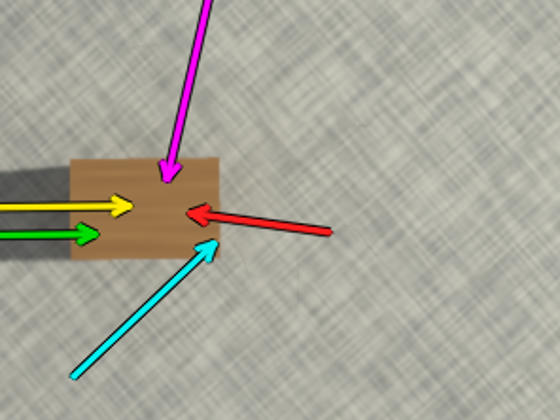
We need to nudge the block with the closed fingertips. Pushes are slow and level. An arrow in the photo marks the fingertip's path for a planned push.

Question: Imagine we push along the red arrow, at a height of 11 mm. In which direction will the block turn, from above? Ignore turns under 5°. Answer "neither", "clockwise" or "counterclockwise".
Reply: neither

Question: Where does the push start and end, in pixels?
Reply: From (328, 232) to (191, 213)
